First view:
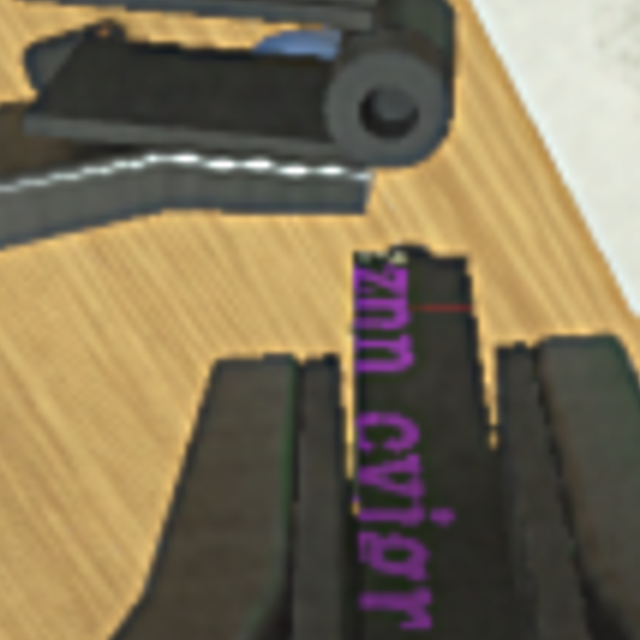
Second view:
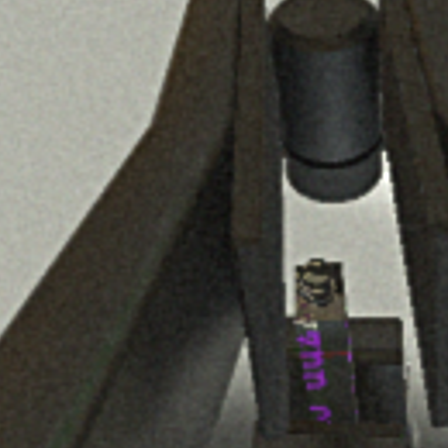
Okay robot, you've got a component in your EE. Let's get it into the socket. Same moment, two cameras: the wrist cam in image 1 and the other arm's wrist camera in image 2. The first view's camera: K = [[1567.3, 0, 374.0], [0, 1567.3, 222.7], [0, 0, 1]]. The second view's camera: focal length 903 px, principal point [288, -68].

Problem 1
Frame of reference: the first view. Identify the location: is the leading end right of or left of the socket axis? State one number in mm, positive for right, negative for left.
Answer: 3.3
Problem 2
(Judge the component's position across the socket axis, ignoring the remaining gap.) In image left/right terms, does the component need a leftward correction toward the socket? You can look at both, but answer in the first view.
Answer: Yes
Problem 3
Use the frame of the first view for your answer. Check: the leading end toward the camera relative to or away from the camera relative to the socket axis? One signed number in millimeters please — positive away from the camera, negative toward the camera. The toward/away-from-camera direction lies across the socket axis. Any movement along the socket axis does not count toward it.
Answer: 3.4
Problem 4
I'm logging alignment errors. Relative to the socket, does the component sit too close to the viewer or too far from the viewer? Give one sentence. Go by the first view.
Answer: It sits too far from the viewer.
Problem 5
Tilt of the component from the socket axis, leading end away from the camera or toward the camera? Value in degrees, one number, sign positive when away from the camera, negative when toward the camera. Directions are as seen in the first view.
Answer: 1
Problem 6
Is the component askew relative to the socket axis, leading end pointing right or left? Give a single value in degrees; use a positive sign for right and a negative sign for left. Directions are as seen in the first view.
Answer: -5
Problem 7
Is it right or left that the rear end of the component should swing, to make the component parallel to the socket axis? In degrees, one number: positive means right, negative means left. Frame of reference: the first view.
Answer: -5
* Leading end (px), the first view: [406, 262]
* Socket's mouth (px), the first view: [388, 113]
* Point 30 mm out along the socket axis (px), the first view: [364, 266]
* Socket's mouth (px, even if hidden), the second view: [334, 168]
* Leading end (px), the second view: [316, 270]
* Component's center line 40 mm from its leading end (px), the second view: [336, 415]
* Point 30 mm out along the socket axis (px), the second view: [347, 323]
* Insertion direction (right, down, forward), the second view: [-0.08, -0.86, -0.50]
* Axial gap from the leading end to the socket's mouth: 22.3 mm
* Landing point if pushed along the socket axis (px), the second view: [304, 152]
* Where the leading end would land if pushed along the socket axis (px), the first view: [418, 150]
